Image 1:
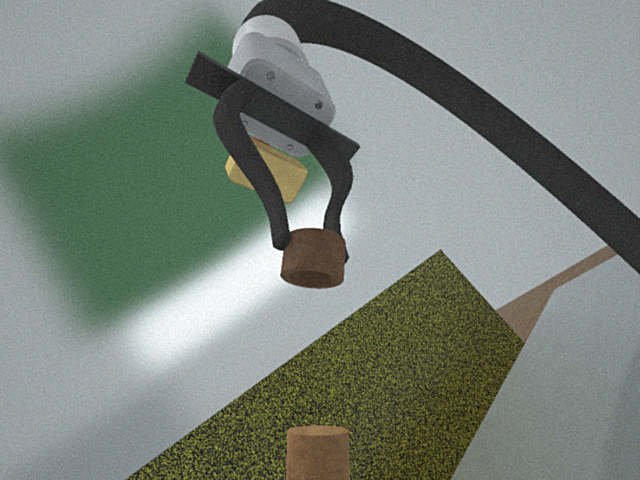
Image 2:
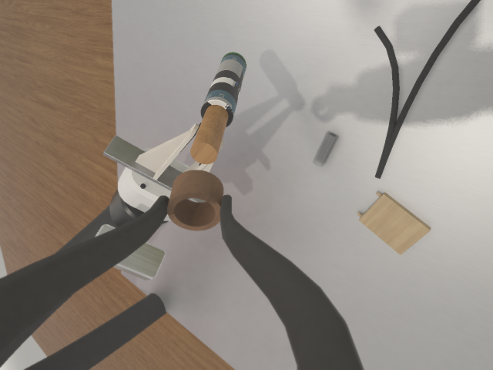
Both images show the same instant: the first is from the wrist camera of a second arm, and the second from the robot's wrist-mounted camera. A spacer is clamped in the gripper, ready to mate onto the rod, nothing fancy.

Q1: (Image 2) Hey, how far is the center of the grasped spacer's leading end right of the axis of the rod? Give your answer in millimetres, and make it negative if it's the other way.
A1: 3.3

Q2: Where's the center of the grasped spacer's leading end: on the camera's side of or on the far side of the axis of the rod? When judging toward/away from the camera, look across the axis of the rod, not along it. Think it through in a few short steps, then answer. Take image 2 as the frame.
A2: Image 2: leading end at [198, 189], rod at [203, 153]
Image 1: leading end at [311, 279], rod at [317, 430]
Let g be the gap along the axis, d the offset away from image 2's camera, and s the offset to the right in image 2
s ≈ 3.3 mm
In image 2 it looks 17.2 mm out along the axis: 0.65 g + 0.76 d - 0.01 s = 17.2
In image 1 it looks 52.4 mm out along the axis: 0.99 g - 0.14 d + 0.04 s = 52.4
Solving: g = 50.0 mm, d = -20.1 mm
Answer: camera's side

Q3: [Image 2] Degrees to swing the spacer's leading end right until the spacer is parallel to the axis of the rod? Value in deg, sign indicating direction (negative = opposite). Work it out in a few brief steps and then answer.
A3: Leading end at [198, 189]
10 mm back along its center line: [196, 203]
If it were straight, that would be at [193, 203]
The difference has a component of 2.2 px right
At about 2.16 px/mm, that's 2.2 / 2.16 = 1.0 mm
Its rear end leans asin(1.0 / 10) = 6° that way, so its leading end points left
Answer: 6

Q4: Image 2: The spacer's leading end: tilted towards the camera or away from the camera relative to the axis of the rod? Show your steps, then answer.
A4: If it were straight, the spacer would be seen about 47° from end-on
It's seen about 43° from end-on
Its rear end leans 47 - 43 = 4° towards the camera, so its leading end points away from the camera
Answer: away
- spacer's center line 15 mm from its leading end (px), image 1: [314, 243]
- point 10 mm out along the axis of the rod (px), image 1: [317, 393]
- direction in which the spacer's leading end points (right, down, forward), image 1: [-0.08, 0.91, -0.41]
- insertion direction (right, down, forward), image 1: [0.00, 0.95, -0.31]
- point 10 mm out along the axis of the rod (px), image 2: [200, 163]
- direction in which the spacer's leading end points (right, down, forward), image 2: [-0.01, -0.66, 0.75]
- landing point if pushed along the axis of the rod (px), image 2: [216, 132]
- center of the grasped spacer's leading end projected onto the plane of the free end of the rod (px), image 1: [311, 420]
